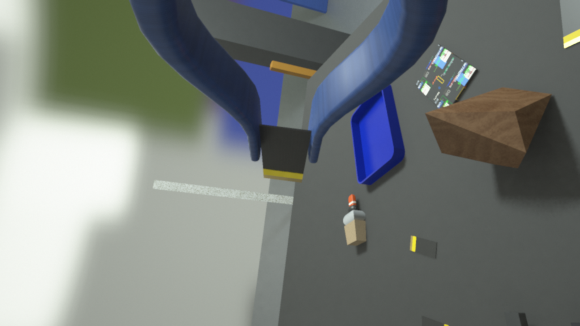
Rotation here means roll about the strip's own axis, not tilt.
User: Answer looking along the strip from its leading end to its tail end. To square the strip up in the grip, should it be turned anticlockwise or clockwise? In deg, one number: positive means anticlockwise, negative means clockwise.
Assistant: -6
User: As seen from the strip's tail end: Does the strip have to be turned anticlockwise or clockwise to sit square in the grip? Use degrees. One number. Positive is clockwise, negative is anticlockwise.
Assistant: -6
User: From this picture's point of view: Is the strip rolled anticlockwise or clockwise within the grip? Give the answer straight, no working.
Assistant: clockwise
